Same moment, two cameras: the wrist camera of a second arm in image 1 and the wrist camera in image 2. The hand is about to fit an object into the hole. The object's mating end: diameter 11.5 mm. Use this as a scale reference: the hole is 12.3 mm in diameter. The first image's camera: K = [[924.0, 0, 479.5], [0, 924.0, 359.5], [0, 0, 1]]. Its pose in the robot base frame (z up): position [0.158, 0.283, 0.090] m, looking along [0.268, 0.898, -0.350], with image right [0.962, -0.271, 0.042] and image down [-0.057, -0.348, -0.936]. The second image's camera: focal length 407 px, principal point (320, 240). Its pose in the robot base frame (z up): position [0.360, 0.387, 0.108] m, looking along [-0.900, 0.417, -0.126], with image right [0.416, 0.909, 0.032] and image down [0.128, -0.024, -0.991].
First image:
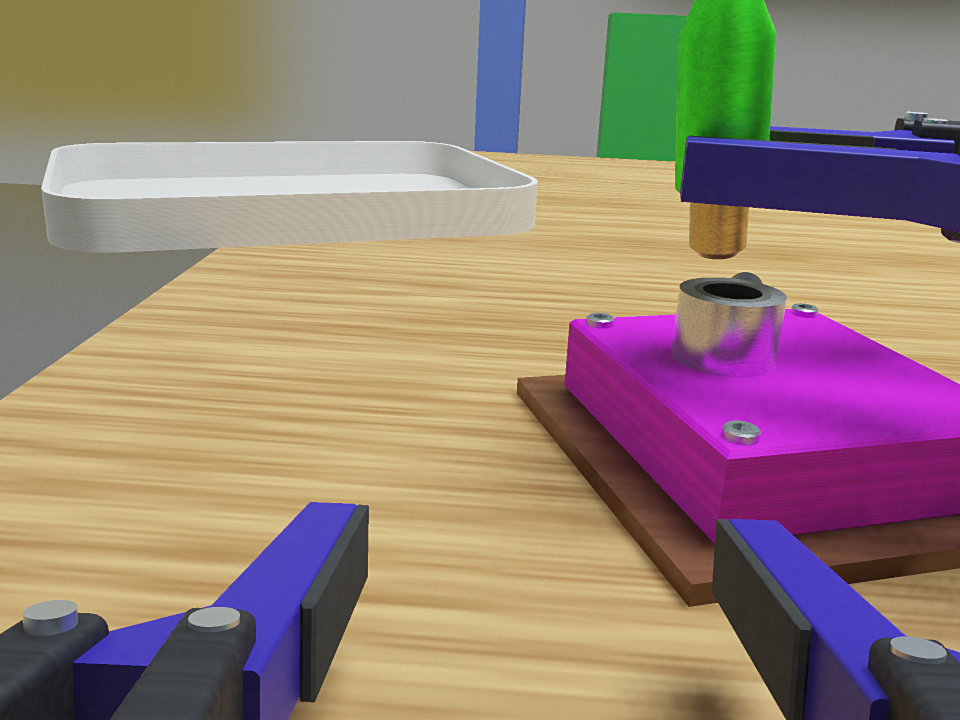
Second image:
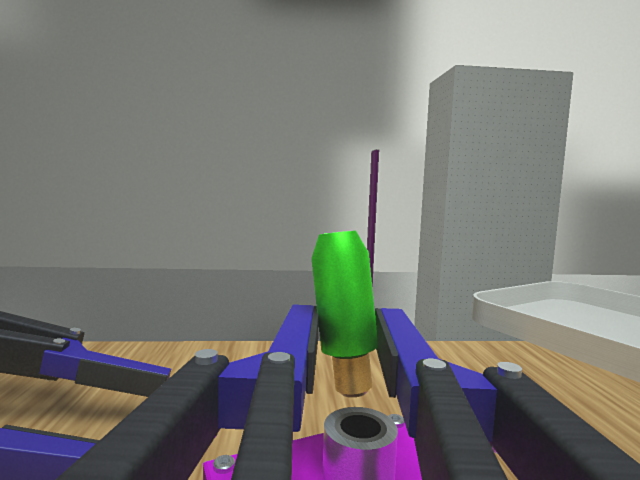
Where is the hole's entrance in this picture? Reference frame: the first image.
(732, 291)

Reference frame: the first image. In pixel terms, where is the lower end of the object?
(717, 252)

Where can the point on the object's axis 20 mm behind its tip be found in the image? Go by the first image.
(721, 156)

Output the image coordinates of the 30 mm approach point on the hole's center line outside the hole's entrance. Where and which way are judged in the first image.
(753, 146)

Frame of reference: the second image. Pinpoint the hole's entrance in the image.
(360, 426)

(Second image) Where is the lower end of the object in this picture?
(354, 392)

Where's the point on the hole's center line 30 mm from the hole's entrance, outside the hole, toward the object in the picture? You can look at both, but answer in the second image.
(365, 330)

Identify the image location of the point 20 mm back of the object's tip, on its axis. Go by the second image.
(347, 328)

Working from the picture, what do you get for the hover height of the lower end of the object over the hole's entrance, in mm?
8

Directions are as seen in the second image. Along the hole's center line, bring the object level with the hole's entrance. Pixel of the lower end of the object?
(353, 417)

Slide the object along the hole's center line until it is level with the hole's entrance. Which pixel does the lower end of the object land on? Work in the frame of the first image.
(711, 292)

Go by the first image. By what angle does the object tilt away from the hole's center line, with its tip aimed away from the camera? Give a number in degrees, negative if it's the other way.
+9

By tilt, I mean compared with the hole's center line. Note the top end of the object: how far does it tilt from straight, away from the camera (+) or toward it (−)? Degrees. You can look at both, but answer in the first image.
-9°

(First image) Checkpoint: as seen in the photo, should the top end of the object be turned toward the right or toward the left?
right

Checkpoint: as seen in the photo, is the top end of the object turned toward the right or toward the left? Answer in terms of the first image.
left

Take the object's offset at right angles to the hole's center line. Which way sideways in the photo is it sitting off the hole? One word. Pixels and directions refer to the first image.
left

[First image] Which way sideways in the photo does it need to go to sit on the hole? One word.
right

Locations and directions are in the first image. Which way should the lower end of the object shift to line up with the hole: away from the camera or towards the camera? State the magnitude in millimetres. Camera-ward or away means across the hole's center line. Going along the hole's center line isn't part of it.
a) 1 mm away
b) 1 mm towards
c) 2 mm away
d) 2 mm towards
c
